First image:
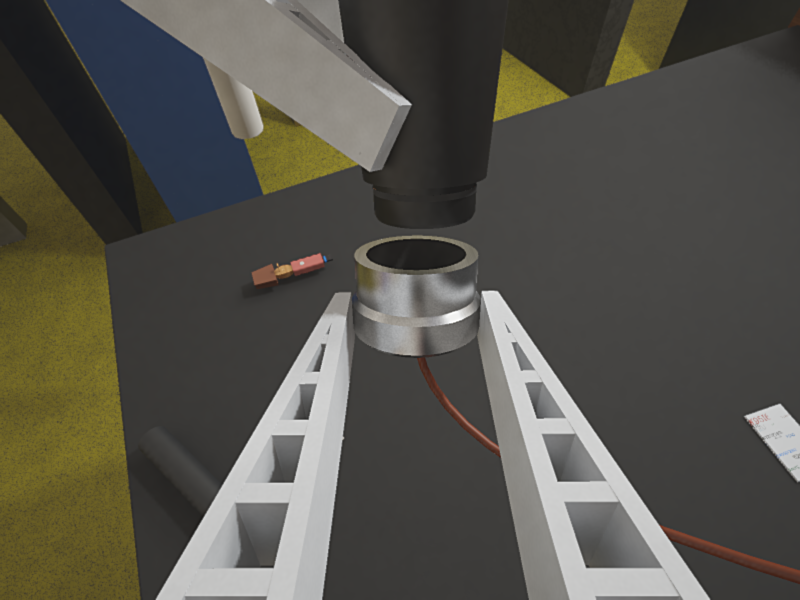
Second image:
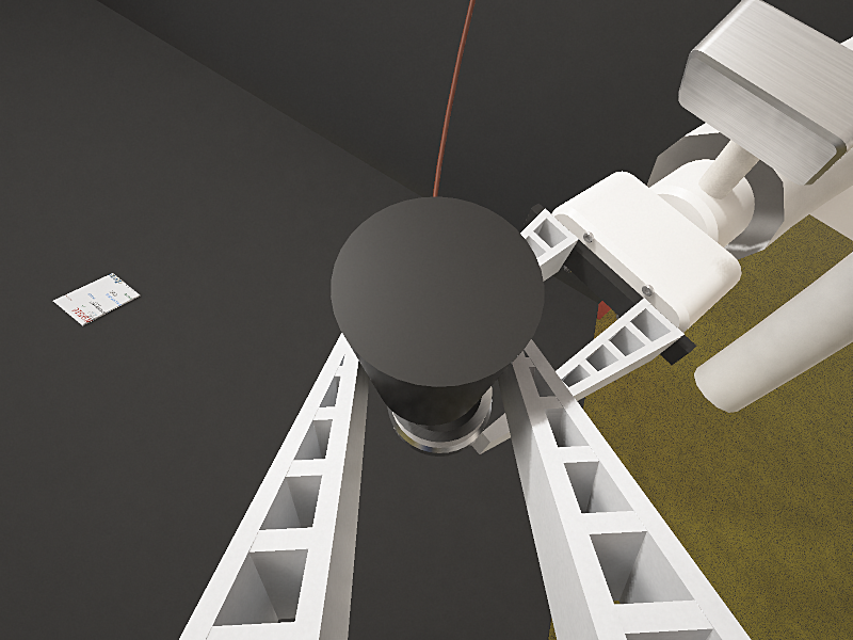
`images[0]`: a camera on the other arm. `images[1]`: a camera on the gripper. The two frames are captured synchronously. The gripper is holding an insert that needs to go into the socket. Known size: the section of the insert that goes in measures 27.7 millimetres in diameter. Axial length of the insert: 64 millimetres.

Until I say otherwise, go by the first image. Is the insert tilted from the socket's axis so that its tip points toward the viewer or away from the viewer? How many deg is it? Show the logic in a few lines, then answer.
If it were straight, the insert would be seen about 76° from end-on
It's seen about 75° from end-on
Its tail end leans 76 - 75 = 1° toward the viewer, so its tip points away from the viewer
Answer: Away, 1°
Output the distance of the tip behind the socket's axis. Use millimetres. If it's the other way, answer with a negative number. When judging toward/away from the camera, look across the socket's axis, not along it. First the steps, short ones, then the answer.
The first image: tip at [424, 215], socket at [416, 252]
The second image: tip at [429, 379], socket at [439, 389]
Let g be the gap along the axis, d the offset away from the first image's camera, and s the offset to the right in the first image
s ≈ 2.3 mm
In the first image it looks 10.3 mm out along the axis: 0.95 g + 0.31 d = 10.3
In the second image it looks -3.6 mm across the axis (right is positive): -0.76 d - 0.65 s = -3.6
Solving: g = 9.9 mm, d = 2.8 mm
Answer: 2.8
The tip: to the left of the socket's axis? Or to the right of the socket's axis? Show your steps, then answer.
Tip at [424, 215], socket at [416, 252]
Gap along the axis ≈ 10.0 mm
Pushed straight in, it lands at [424, 249]
Its miss has a component of 8.2 px to the right
Scale that way ≈ 3.53 px/mm
Offset = 8.2 / 3.53 = 2.3 mm
Answer: Right
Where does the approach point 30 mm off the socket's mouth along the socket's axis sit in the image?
[416, 139]
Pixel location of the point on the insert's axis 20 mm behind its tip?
[423, 138]
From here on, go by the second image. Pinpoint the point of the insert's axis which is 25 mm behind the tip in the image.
[431, 352]
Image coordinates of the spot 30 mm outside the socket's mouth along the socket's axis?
[441, 360]
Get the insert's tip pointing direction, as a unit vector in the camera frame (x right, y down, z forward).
[-0.02, 0.40, 0.92]
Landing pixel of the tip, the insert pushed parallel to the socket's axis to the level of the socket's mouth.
[429, 388]
